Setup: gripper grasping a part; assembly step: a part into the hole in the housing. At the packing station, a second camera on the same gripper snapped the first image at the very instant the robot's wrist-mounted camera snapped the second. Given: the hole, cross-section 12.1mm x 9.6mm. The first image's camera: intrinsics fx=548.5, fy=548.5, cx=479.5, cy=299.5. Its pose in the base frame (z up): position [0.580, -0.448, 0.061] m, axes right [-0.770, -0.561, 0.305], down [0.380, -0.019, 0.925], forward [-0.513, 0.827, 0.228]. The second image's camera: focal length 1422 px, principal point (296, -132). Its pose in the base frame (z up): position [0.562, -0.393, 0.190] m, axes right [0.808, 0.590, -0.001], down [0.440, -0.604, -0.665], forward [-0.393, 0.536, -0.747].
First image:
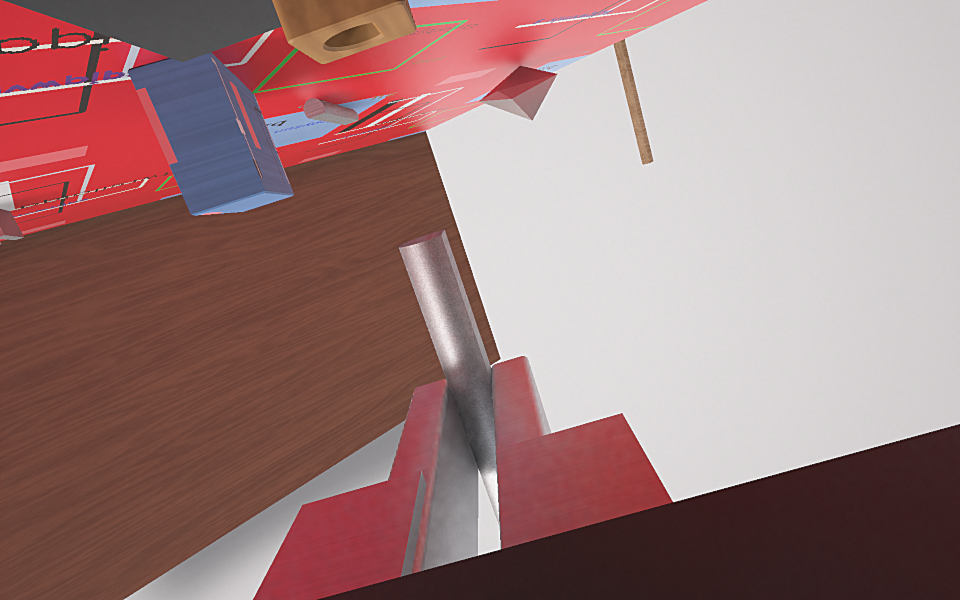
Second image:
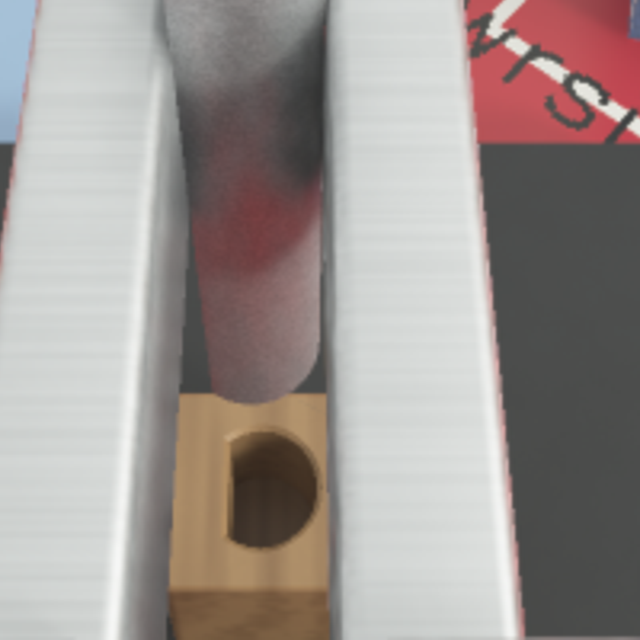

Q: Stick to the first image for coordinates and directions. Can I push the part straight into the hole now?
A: Yes. It's lined up and straight, so guide it straight in.
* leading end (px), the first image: (426, 237)
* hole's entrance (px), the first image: (358, 37)
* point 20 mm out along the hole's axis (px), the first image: (396, 147)
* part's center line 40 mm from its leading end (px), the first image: (489, 417)
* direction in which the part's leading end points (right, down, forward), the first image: [-0.31, -0.92, -0.23]
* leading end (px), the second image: (252, 338)
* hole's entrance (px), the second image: (260, 486)
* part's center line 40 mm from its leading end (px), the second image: (236, 83)
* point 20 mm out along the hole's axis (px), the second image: (256, 415)
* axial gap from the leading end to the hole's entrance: 38 mm
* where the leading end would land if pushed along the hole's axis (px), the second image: (261, 486)
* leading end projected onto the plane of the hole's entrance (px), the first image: (358, 37)
